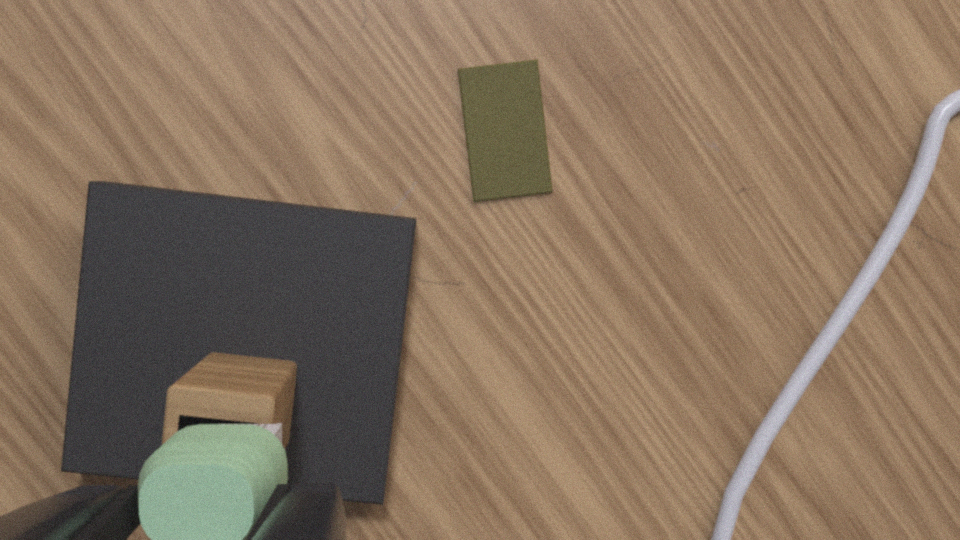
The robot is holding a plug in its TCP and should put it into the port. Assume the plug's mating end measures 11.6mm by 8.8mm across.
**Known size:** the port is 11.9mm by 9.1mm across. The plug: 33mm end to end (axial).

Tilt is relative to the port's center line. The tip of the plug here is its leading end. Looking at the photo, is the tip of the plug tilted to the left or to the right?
To the right.
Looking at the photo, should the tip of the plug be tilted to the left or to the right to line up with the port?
To the left.
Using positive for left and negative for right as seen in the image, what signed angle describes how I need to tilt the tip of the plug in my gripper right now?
1.7°
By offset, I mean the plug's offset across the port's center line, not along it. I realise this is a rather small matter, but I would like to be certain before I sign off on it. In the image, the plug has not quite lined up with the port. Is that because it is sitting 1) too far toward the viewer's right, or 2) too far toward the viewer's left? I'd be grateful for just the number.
1
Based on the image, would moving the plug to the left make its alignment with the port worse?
No
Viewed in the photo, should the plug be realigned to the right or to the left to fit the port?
Left
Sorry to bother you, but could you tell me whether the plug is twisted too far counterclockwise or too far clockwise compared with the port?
Counterclockwise
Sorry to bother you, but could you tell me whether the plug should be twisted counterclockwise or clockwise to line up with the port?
Clockwise
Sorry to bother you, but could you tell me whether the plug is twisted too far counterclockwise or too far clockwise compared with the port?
Counterclockwise
